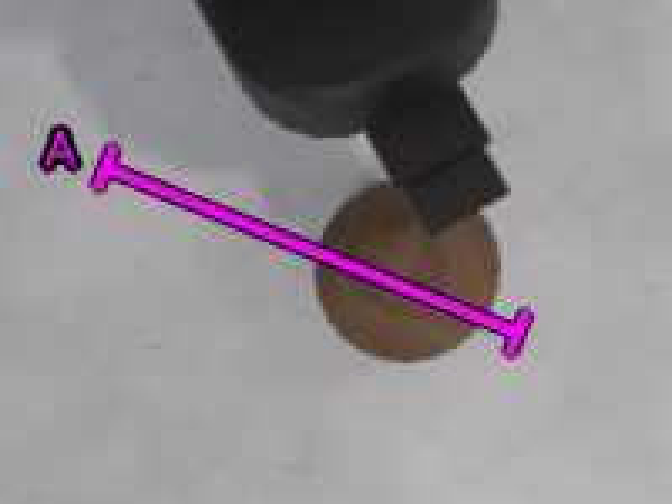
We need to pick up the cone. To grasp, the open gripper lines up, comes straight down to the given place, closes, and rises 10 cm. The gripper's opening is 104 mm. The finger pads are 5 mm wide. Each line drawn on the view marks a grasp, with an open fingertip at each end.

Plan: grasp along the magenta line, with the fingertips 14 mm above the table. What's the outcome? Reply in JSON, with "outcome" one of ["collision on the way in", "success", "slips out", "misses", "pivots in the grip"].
{"outcome": "slips out"}
